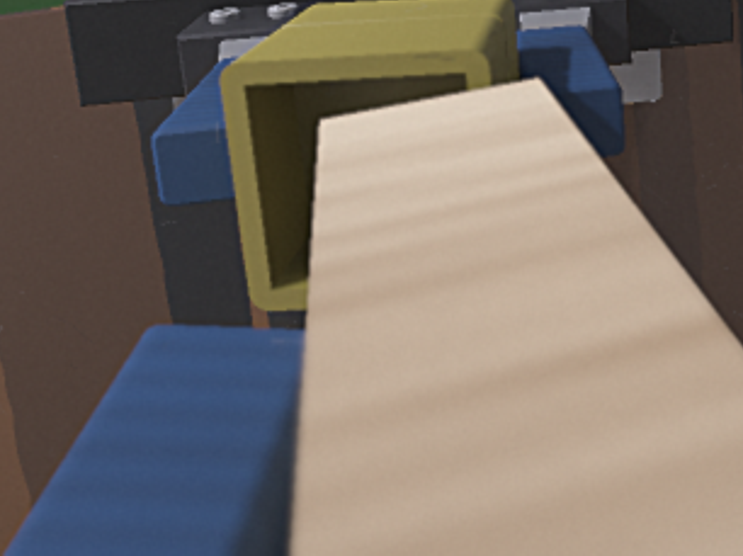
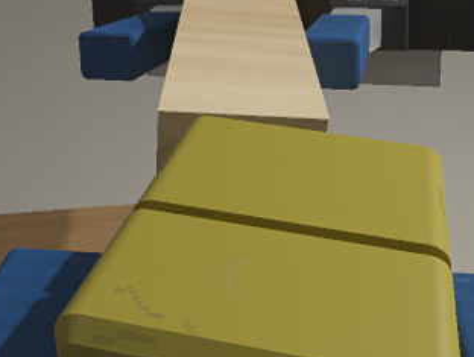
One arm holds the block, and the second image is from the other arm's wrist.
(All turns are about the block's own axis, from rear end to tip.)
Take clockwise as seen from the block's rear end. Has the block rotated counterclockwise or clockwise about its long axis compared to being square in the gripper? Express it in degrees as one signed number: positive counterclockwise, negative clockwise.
9
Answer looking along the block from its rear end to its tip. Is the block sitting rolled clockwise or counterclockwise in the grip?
Counterclockwise
